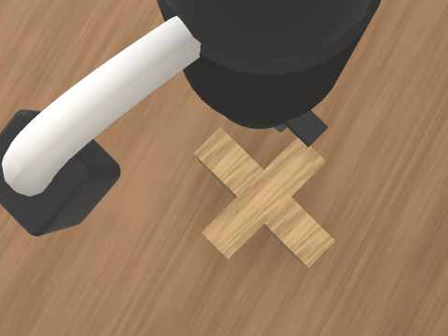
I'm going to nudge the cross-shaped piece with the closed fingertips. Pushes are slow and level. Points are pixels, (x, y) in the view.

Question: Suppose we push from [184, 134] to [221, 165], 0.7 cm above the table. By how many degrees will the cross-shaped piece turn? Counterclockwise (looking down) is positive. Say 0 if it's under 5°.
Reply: 0
